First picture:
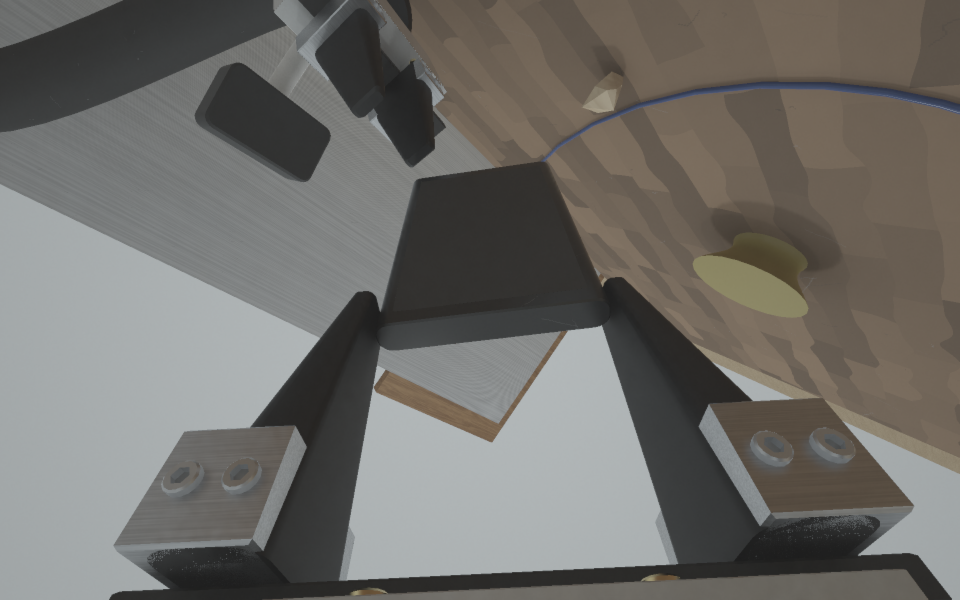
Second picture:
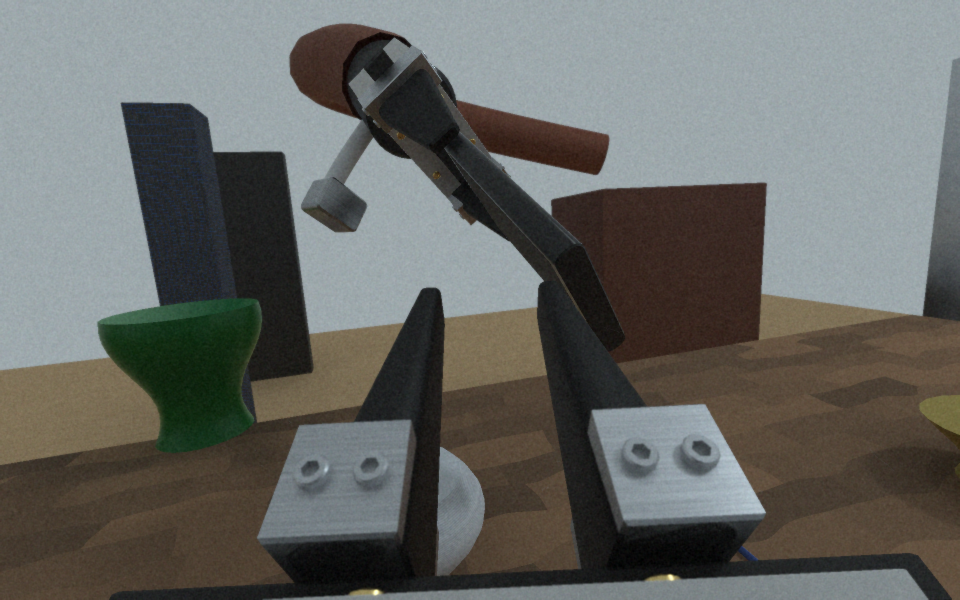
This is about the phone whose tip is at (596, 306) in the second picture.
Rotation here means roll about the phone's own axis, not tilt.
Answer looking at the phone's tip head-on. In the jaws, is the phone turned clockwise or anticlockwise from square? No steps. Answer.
clockwise

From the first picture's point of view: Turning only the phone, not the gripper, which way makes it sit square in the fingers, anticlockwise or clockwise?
clockwise

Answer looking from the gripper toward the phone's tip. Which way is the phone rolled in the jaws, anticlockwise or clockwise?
anticlockwise
